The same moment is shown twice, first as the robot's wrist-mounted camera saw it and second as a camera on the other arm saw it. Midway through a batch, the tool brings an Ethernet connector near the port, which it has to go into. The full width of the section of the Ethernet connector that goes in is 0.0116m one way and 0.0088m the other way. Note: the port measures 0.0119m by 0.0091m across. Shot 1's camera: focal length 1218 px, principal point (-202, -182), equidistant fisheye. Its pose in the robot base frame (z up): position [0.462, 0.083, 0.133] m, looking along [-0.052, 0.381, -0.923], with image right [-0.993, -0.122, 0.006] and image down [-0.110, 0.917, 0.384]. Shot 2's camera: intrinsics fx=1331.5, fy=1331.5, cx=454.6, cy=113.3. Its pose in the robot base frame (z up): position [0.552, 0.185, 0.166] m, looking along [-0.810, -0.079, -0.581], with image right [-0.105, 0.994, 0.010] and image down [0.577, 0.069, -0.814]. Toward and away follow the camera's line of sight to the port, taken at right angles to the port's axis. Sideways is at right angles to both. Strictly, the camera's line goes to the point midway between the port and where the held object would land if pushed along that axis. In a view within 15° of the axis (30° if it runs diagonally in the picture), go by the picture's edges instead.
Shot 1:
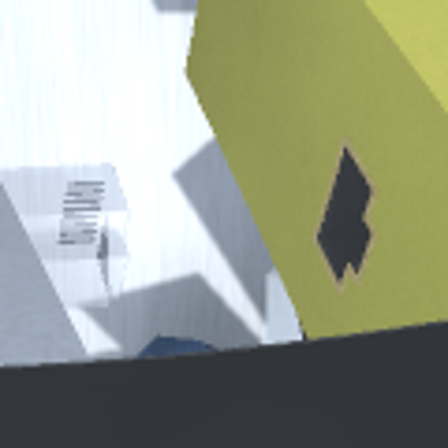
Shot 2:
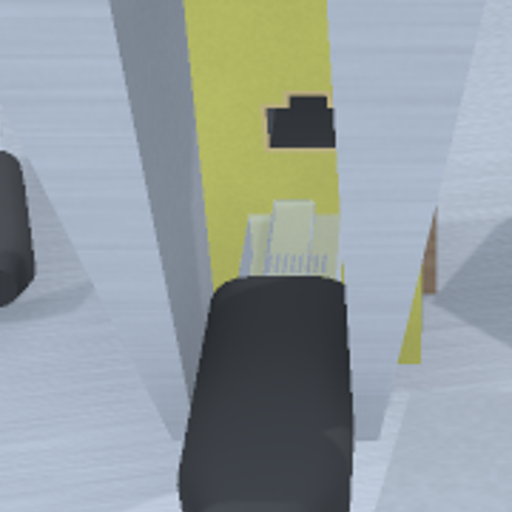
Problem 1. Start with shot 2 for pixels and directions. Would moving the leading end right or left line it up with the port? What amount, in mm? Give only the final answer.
0 mm

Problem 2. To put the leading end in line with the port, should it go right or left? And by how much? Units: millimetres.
0 mm

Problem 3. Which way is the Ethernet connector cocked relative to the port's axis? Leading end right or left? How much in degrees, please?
0 deg
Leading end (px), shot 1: (112, 235)
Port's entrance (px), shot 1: (343, 216)
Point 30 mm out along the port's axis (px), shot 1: (32, 240)
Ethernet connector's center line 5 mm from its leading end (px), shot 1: (57, 238)
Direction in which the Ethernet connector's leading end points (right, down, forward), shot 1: [1.00, 0.00, 0.01]
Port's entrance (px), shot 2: (309, 128)
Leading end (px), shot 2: (296, 233)
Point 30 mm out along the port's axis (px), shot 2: (292, 271)
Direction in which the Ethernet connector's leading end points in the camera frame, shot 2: [-0.02, -0.58, 0.81]
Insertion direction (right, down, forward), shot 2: [-0.02, -0.58, 0.81]
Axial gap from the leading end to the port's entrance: 23 mm
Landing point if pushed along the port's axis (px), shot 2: (309, 128)
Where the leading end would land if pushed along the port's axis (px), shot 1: (343, 215)

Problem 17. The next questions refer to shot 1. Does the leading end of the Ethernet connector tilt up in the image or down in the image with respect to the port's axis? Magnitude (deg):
0 deg

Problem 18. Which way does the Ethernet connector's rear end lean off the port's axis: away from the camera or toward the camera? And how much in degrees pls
0 deg
